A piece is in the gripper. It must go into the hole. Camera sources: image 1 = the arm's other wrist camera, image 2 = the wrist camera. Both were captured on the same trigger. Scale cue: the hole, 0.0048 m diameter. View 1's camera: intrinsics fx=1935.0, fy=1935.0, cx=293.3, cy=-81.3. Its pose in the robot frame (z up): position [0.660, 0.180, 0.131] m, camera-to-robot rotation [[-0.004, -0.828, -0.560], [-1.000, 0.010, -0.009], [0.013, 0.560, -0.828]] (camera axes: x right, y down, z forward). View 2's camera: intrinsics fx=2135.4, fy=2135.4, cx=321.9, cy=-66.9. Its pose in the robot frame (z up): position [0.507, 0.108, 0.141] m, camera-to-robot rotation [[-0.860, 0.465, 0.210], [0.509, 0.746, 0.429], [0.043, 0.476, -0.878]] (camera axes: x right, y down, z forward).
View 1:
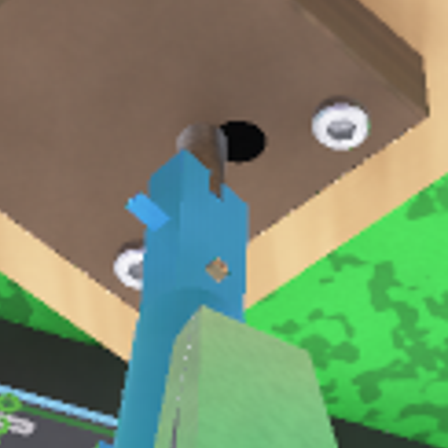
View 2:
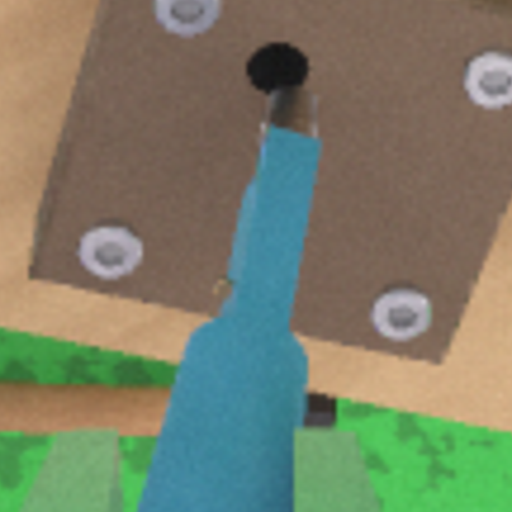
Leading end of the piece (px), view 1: x=202, y=142
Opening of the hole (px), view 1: x=238, y=141
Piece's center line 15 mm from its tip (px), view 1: x=196, y=240
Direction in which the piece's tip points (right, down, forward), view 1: [-0.01, -0.41, 0.91]
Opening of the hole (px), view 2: x=278, y=69
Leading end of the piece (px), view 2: x=293, y=106
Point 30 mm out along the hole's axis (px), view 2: x=289, y=318
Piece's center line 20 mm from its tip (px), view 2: x=260, y=284
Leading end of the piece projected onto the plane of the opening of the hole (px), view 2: x=293, y=101
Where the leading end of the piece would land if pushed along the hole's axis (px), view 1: x=202, y=137
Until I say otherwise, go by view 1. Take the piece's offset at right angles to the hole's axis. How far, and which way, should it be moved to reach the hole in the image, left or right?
3.2 mm right
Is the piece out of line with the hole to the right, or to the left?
left
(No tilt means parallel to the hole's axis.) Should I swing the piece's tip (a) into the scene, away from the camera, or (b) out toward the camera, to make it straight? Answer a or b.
b
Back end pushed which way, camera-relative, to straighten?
Away from the camera.
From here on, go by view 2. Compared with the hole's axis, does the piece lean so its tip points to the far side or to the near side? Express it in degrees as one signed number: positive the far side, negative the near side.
-5
